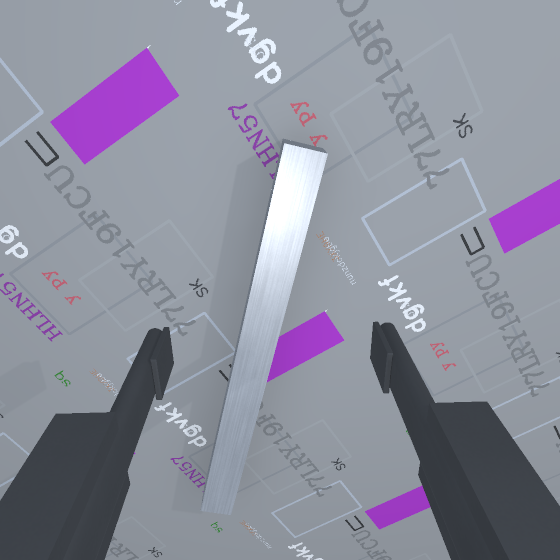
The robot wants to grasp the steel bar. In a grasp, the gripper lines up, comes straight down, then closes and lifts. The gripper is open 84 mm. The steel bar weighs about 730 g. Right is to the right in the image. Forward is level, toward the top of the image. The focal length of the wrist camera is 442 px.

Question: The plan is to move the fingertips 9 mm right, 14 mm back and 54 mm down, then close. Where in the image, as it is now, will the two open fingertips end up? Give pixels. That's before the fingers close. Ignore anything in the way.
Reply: [210, 313] and [364, 310]

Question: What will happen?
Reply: It swings in the fingers, since they grip too far from its center of mass.

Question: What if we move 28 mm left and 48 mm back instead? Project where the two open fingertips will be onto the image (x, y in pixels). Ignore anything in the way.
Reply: [120, 435] and [302, 429]

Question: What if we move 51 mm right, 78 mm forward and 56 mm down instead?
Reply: [289, 136] and [467, 133]

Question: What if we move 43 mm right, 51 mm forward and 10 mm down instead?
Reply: [273, 220] and [483, 216]

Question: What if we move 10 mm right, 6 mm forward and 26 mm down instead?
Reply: [202, 304] and [380, 300]

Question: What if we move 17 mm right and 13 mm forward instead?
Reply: [211, 318] and [415, 313]

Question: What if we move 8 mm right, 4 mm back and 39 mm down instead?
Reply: [203, 310] and [369, 306]

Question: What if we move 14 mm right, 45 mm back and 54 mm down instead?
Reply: [222, 361] and [368, 357]

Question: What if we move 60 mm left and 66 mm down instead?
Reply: [86, 282] and [238, 278]
